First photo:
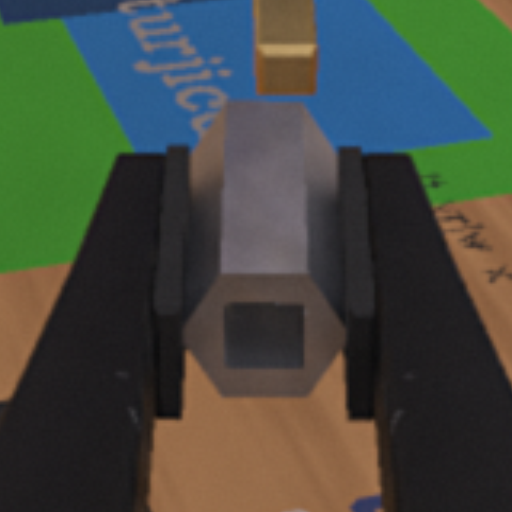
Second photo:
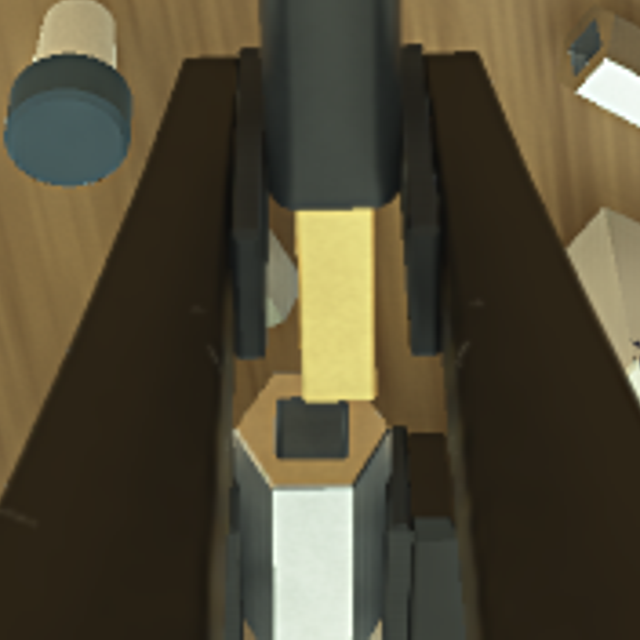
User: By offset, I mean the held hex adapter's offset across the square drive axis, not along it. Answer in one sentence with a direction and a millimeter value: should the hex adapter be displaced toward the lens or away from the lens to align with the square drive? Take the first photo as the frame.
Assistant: It should be displaced 1.5 mm toward the lens.

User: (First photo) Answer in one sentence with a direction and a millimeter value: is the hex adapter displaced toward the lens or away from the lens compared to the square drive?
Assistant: It is displaced 1.5 mm away from the lens.

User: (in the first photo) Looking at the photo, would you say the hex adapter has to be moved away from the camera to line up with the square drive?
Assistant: No

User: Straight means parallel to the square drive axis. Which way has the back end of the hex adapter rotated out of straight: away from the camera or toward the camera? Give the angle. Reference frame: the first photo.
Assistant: Toward the camera, 5°

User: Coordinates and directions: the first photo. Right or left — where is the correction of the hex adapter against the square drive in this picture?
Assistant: Right

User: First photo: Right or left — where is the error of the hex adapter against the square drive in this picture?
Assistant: Left
